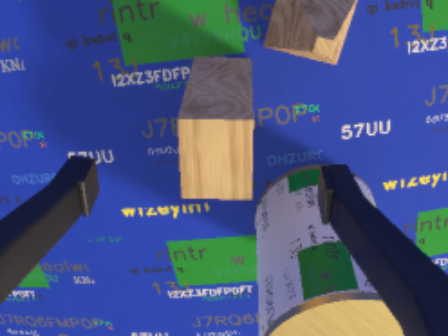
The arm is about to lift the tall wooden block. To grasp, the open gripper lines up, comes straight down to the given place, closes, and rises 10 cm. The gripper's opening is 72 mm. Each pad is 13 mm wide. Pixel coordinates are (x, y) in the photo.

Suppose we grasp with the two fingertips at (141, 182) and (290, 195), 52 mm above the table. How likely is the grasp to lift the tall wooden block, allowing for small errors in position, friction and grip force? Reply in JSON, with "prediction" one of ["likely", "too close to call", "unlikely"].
{"prediction": "unlikely"}
